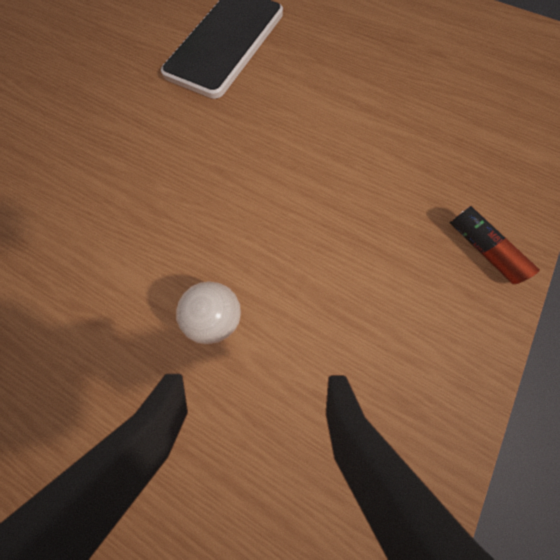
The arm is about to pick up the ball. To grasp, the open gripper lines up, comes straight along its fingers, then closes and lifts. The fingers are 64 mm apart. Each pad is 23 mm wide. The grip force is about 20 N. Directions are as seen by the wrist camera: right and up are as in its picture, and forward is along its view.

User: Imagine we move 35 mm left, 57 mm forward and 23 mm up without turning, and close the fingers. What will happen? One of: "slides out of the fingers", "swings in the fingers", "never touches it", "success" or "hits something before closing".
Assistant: success

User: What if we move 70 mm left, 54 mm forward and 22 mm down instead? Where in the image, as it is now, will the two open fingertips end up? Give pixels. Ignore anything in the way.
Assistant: (110, 392) and (205, 393)

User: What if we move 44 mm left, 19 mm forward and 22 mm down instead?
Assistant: (115, 419) and (236, 421)

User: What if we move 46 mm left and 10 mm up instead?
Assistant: (85, 373) and (225, 375)

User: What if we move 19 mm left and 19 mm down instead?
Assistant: (142, 435) and (283, 437)
